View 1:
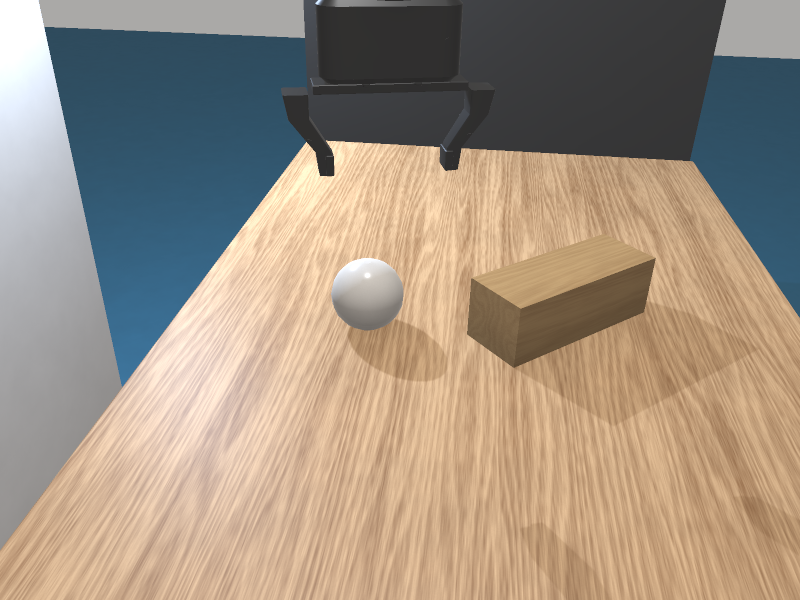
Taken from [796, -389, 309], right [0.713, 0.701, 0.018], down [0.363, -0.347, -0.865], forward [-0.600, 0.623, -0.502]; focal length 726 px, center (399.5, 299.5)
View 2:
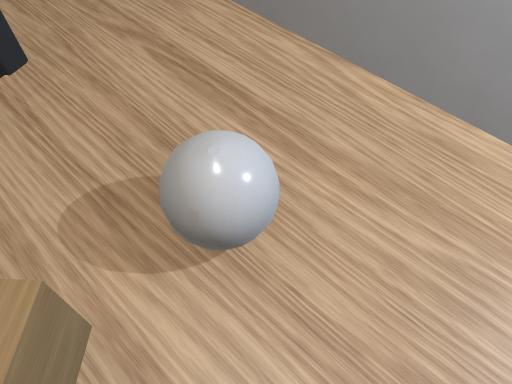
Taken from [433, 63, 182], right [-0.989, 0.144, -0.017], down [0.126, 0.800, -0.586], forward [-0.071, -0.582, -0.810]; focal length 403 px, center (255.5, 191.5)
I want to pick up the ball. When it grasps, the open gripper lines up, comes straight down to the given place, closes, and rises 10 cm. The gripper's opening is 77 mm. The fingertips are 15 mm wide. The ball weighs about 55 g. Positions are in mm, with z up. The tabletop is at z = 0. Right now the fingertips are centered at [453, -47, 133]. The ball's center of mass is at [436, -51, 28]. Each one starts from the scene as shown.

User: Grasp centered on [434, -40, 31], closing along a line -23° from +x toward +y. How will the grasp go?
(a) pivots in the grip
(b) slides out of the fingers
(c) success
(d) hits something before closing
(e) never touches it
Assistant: c

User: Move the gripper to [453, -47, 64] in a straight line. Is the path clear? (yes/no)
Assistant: yes

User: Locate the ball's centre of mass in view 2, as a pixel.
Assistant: [220, 190]

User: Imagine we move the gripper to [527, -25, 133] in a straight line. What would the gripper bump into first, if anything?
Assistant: Nothing

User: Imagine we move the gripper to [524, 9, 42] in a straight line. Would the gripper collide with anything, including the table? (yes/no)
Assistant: yes

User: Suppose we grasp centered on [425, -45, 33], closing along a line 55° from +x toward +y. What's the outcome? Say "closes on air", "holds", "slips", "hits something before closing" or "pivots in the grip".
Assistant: holds
